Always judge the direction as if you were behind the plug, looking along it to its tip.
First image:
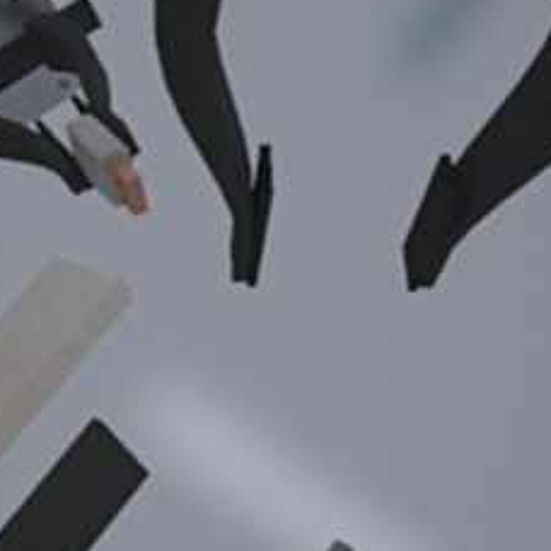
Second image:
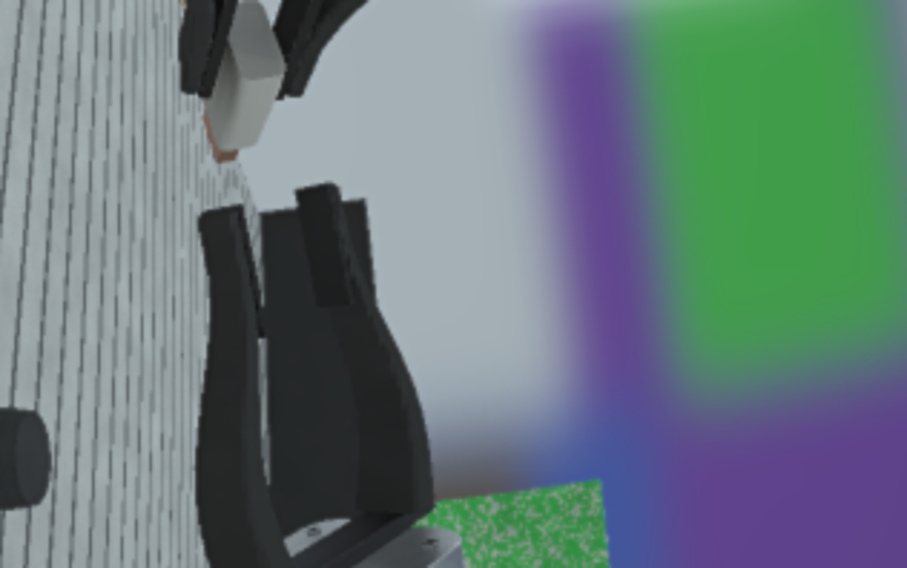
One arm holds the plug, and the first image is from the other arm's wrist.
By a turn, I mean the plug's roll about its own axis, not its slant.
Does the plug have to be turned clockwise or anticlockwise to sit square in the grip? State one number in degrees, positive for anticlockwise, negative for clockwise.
-13
